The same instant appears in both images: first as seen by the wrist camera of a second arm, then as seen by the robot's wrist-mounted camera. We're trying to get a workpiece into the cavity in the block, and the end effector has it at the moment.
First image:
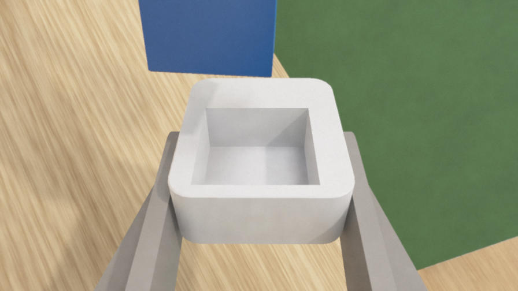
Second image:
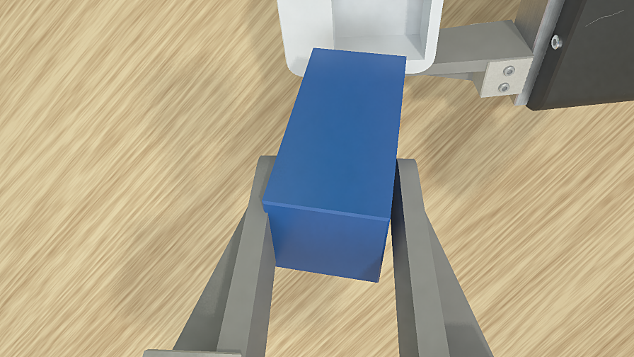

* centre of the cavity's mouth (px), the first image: (256, 142)
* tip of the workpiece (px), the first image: (219, 53)
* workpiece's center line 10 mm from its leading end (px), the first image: (217, 13)
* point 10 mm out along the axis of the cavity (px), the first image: (255, 113)
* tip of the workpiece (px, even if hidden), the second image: (357, 88)
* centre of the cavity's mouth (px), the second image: (380, 21)
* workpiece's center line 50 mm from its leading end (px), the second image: (331, 213)
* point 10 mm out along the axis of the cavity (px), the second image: (381, 38)
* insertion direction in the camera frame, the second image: [0.04, -0.77, 0.63]
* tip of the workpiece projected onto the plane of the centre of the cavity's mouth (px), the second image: (356, 46)
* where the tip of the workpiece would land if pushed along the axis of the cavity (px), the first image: (224, 123)
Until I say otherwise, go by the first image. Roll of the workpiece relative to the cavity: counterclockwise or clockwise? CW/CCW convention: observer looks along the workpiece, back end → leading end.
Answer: clockwise
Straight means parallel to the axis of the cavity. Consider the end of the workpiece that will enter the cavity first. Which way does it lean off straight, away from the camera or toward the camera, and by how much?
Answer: Toward the camera, 8°
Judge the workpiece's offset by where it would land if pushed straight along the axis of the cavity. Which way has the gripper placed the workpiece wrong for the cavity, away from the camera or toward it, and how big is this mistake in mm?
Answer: Away from the camera, 8.8 mm.
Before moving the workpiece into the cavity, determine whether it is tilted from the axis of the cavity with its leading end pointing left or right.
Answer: left
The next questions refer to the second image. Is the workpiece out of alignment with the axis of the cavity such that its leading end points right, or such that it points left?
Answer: right
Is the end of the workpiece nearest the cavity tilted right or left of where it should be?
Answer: right
